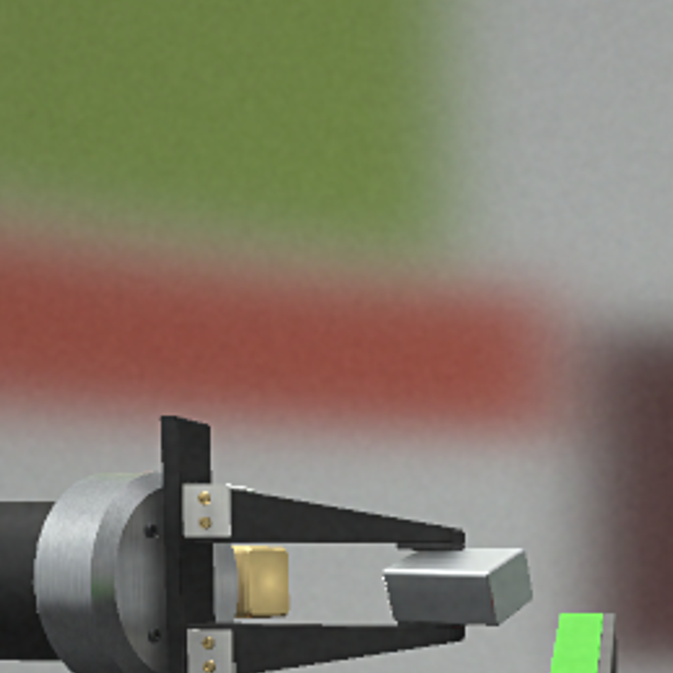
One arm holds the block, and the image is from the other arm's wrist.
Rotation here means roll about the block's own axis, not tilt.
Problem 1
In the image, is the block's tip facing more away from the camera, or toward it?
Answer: Toward
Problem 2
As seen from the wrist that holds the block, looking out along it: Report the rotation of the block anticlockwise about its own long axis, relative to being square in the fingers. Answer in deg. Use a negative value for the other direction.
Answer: -20
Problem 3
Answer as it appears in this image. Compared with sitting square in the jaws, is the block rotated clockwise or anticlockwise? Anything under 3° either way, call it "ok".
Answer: Anticlockwise
